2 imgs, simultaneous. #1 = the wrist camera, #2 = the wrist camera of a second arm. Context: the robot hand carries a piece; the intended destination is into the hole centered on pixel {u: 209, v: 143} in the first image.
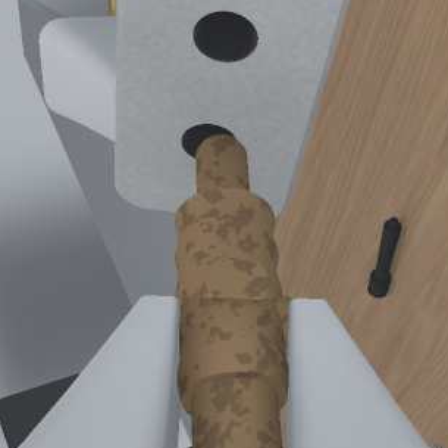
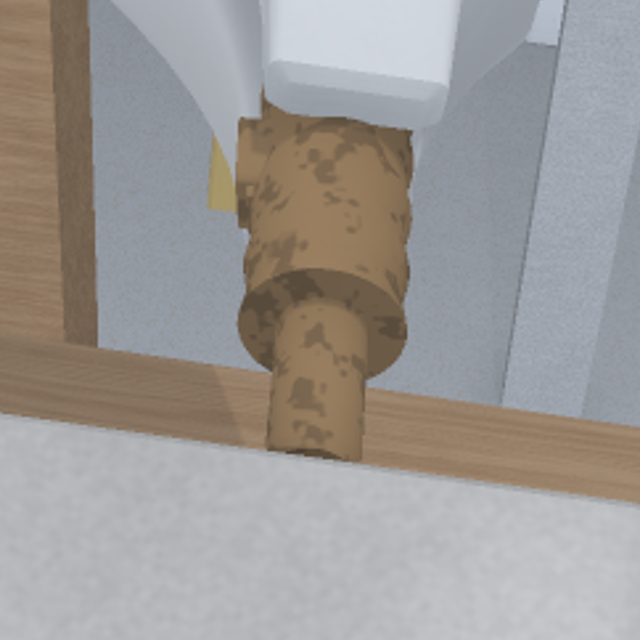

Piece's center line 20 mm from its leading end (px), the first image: (227, 271)
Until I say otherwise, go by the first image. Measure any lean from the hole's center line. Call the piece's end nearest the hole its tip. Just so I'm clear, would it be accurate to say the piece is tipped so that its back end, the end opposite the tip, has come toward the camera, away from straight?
Yes
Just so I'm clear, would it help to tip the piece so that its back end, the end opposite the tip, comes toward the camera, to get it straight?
No
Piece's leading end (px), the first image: (221, 149)
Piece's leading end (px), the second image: (312, 473)
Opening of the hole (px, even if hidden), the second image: (405, 573)
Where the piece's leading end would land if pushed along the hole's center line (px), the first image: (223, 108)
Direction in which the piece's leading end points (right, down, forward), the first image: [-0.09, -0.82, 0.56]
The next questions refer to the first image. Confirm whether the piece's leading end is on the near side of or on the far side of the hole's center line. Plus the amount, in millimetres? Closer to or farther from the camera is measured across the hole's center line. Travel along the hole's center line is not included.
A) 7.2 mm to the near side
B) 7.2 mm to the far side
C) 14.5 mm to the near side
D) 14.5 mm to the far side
A
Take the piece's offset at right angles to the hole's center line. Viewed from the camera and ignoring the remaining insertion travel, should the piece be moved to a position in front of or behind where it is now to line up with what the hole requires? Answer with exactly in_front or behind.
behind
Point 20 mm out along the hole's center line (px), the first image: (201, 262)
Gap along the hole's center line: 7.2 mm
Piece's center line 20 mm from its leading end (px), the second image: (328, 250)
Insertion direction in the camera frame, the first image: [0.00, -0.87, 0.49]
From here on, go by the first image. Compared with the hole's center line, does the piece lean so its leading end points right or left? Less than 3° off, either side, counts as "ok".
Left
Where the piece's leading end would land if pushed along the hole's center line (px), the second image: (294, 566)
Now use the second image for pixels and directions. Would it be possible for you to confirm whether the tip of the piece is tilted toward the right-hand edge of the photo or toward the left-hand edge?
It is tilted toward the right-hand edge.
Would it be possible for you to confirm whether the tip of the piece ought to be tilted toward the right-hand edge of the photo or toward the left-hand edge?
It ought to be tilted toward the left-hand edge.
